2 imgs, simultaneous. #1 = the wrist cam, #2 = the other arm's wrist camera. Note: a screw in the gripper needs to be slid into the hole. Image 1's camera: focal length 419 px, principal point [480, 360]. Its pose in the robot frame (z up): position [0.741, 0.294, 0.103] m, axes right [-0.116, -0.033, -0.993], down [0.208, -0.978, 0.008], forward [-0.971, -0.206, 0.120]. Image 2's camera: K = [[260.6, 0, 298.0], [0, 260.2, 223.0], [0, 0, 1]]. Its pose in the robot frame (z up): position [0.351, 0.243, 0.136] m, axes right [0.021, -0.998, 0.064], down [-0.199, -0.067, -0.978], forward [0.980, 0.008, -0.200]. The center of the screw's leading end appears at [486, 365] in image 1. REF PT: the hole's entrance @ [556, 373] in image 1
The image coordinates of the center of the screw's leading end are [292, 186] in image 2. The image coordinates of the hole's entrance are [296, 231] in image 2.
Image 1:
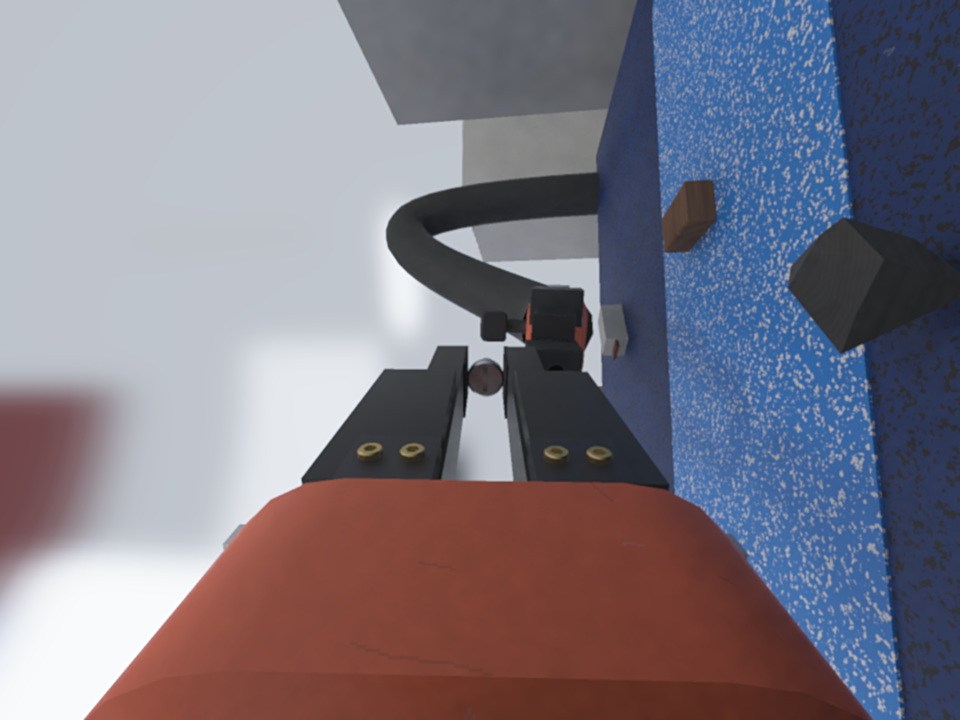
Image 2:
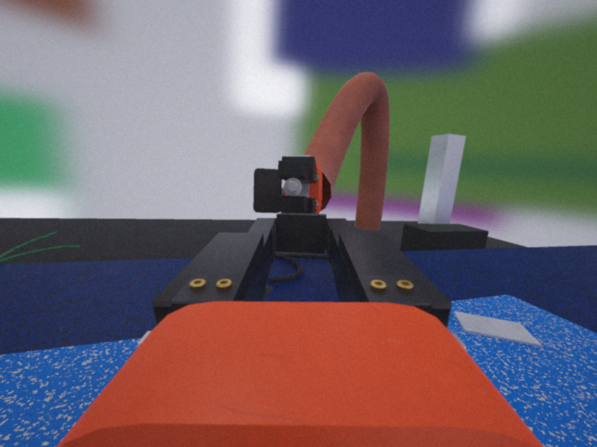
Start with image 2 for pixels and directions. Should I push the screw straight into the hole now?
Not yet. Tilt the screw's tail end 7° right, pivoting on its leading end. Shift the screw 3 mm right and 34 mm down in the image. Then push it straight in.
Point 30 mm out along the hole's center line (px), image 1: [567, 397]
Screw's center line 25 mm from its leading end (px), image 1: [485, 377]
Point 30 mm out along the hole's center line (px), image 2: [300, 226]
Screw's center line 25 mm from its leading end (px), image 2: [292, 187]
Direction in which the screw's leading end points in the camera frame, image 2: [0.01, 0.12, -0.99]
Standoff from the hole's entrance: 1 mm
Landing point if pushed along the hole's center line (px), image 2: [292, 186]
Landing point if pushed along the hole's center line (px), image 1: [486, 364]
